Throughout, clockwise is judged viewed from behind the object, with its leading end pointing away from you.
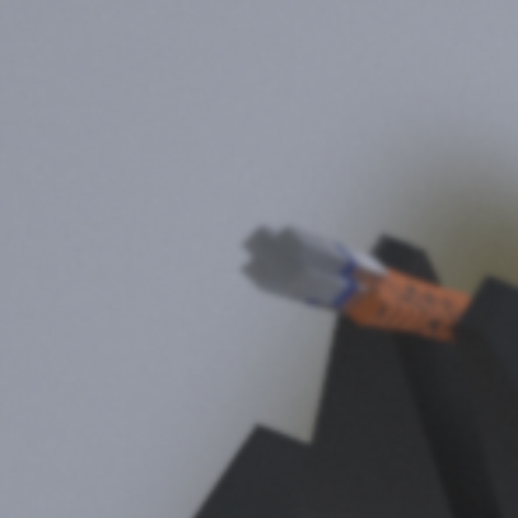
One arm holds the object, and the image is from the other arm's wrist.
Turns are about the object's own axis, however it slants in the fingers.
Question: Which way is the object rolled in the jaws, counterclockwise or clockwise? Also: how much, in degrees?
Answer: 24° counterclockwise
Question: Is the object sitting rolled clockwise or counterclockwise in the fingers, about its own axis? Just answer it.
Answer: Counterclockwise
